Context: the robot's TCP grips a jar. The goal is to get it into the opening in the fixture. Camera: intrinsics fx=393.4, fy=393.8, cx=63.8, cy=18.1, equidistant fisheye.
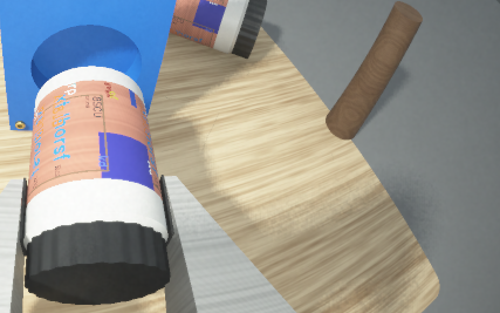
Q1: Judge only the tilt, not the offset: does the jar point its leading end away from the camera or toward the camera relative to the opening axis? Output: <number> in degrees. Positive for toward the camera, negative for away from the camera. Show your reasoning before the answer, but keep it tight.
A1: If it were straight, the jar would be seen about 49° from end-on
It's seen about 46° from end-on
Its back end leans 49 - 46 = 3° toward the camera, so its leading end points away from the camera
Answer: -3

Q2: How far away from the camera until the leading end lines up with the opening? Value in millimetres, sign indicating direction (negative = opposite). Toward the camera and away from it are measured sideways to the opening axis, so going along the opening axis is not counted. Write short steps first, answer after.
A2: Leading end at (89, 104), opening at (86, 69)
Gap along the axis ≈ 20.4 mm
Pushed straight in, it lands at (86, 69)
Its miss has a component of 0.2 px away from the camera
Scale that way ≈ 1.64 px/mm
Offset = 0.2 / 1.64 = 0.1 mm
Answer: -0.1

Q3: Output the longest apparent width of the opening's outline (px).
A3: 111 px

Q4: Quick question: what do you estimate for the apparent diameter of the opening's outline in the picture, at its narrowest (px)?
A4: 81 px

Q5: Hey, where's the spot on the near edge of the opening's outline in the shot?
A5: (82, 25)

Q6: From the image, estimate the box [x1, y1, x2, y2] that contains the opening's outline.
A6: [31, 25, 141, 105]

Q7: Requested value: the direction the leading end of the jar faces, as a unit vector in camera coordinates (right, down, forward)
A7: [0.01, -0.55, 0.84]

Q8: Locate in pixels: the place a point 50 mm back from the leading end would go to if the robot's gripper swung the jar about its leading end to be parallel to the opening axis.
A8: (98, 217)
